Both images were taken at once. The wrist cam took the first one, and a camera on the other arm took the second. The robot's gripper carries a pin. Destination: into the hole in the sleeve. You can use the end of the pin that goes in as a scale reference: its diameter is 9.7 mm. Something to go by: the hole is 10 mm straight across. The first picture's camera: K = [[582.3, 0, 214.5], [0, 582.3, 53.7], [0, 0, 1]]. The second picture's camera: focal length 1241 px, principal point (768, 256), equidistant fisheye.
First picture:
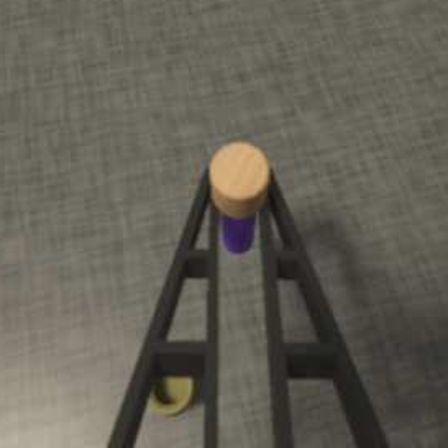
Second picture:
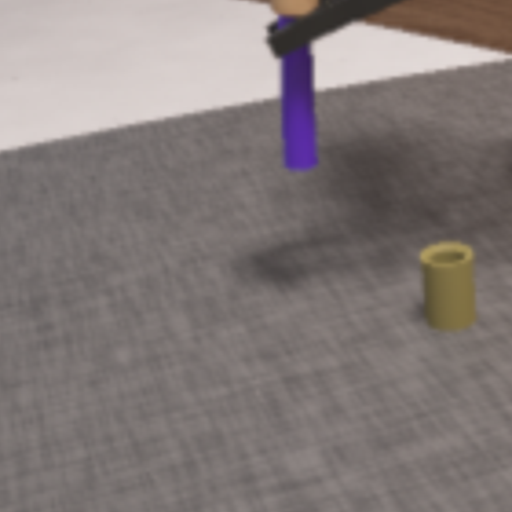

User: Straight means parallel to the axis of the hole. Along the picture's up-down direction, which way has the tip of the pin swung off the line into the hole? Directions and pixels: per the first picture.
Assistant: Upward
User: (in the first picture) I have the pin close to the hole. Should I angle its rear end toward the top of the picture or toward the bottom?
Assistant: Top
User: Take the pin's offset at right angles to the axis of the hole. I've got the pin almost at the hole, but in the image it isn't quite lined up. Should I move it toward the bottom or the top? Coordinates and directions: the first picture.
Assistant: bottom
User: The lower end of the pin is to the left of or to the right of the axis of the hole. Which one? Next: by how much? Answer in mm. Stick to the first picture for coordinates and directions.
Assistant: 21.6 mm right
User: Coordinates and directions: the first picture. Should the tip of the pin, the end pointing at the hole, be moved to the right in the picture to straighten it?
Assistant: No
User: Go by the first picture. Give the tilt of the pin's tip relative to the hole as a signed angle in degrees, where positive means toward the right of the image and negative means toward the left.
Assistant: +2°
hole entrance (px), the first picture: (167, 386)
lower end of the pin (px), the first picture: (238, 238)
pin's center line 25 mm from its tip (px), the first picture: (238, 214)
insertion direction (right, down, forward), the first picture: [0.00, 0.55, 0.83]
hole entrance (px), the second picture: (446, 254)
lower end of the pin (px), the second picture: (300, 163)
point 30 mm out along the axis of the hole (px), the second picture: (440, 152)
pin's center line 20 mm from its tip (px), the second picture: (297, 96)
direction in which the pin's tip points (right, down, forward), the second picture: [-0.10, 0.90, 0.43]
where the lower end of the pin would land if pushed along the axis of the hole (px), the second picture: (308, 238)
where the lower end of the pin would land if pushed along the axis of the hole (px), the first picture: (235, 257)
